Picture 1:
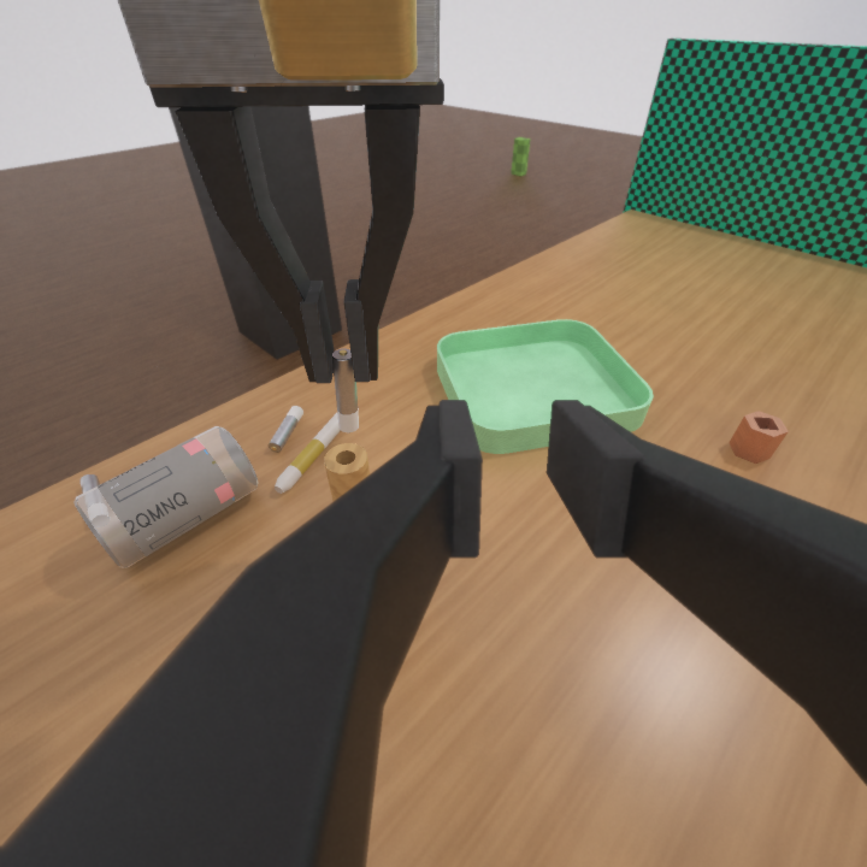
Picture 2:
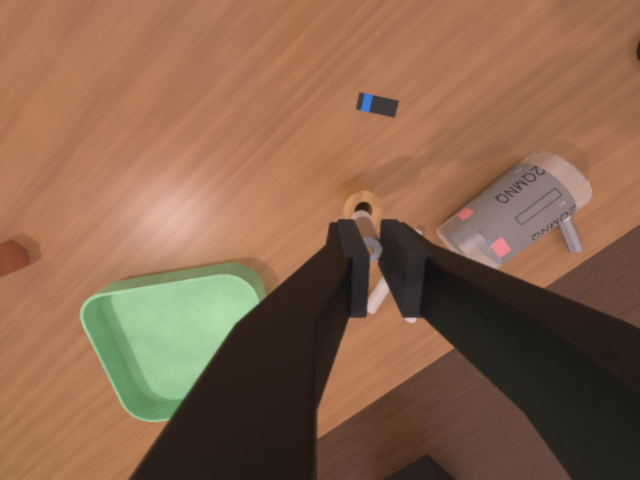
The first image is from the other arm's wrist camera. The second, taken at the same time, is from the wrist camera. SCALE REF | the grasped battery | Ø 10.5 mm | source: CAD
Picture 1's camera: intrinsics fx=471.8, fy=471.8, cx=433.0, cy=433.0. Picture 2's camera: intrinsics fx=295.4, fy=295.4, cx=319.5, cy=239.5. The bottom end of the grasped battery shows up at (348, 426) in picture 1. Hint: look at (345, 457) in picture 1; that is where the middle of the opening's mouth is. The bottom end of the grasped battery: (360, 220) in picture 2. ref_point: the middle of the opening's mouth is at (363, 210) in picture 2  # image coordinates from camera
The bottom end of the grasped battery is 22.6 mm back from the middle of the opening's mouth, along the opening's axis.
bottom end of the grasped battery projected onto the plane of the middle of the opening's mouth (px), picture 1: (353, 457)
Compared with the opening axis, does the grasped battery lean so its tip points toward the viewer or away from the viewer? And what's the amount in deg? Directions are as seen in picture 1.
1° toward
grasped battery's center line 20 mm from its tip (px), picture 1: (346, 395)
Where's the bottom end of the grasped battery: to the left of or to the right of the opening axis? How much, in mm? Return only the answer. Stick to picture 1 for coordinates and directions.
4.5 mm right
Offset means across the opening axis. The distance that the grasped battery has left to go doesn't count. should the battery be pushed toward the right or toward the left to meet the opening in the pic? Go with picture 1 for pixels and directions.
toward the left
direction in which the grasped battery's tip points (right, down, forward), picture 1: [-0.06, 0.75, 0.66]
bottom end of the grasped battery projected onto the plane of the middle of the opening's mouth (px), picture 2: (356, 210)
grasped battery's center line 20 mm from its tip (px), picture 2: (363, 231)
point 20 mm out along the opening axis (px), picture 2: (368, 218)
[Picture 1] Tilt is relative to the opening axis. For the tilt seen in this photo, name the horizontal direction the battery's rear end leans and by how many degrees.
Right, 4°
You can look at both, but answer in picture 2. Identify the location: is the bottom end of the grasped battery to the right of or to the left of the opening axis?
left
